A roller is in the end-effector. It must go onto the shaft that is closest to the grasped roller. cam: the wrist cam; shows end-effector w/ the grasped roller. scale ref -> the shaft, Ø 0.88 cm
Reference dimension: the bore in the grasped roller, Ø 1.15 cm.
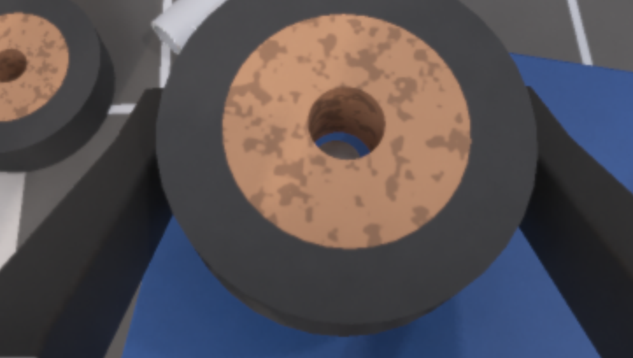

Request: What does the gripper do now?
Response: It's lined up and straight, so slide it straight on.

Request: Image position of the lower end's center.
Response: (339, 163)

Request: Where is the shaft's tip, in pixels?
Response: (336, 164)

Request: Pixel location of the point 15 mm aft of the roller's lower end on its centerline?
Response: (344, 134)

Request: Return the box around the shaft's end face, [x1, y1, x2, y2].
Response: [311, 140, 361, 189]

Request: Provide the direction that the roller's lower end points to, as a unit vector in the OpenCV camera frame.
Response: [-0.01, 0.44, 0.90]

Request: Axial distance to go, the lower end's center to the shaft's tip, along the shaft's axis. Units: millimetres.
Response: 1.7 mm

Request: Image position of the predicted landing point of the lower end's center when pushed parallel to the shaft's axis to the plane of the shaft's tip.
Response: (339, 166)
